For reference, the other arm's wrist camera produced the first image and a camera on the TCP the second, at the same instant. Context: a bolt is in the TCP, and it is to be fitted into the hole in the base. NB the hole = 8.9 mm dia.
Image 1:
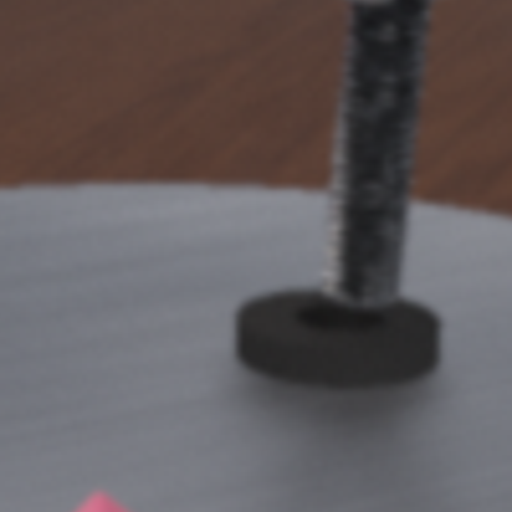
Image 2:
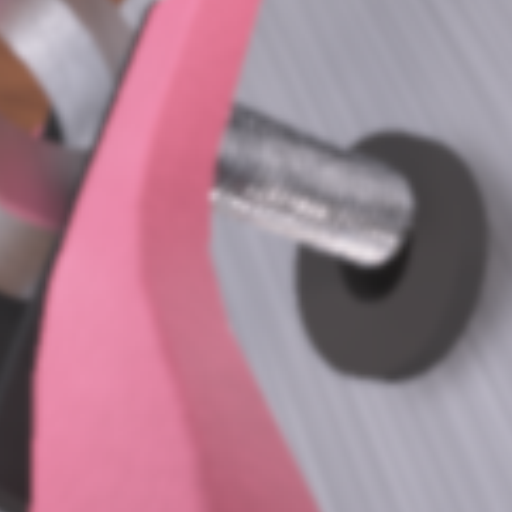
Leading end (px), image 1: [359, 291]
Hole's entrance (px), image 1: [338, 317]
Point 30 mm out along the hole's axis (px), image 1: [352, 18]
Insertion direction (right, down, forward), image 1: [-0.03, 0.96, 0.27]
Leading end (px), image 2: [377, 215]
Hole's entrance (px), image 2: [374, 248]
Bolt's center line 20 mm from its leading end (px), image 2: [233, 159]
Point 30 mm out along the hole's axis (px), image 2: [116, 192]
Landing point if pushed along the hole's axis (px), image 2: [405, 222]
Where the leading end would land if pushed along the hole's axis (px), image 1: [357, 329]
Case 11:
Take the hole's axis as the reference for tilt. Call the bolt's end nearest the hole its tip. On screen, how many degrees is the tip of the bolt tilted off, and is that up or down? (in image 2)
4°, down
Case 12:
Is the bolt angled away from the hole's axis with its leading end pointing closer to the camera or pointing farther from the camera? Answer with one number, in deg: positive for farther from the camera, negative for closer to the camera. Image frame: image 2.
6
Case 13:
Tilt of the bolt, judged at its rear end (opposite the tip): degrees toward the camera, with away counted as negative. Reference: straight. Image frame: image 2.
6°
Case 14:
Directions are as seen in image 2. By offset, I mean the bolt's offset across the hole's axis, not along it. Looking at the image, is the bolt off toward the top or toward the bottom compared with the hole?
It's off toward the top of the image.
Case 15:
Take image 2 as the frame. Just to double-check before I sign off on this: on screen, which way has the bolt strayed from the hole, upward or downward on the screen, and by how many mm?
Upward, 2.6 mm
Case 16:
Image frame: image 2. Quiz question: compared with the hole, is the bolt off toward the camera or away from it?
Toward it
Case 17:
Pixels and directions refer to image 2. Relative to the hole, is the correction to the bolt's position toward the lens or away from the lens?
Away from the lens
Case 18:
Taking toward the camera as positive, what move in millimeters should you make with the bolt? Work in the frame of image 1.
-3.5 mm
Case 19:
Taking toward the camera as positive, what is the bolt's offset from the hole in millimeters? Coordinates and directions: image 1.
3.5 mm
